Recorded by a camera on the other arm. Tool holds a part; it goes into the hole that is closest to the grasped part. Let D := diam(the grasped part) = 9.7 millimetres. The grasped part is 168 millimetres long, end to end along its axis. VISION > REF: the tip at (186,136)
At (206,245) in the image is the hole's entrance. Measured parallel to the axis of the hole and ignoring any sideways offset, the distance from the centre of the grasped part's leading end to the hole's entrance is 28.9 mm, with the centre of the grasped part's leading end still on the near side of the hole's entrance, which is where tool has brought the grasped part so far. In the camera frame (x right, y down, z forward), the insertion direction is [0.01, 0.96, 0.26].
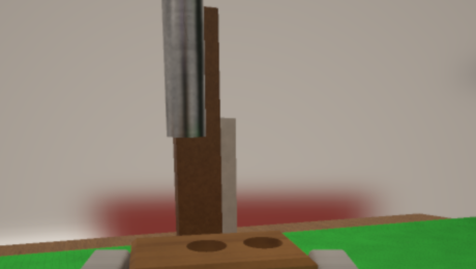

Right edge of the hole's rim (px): (227,245)
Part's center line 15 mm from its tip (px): (184,72)
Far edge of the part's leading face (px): (186,135)
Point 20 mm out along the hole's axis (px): (205,171)
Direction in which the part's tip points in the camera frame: [0.01, 0.96, 0.26]
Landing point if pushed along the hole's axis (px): (189,247)
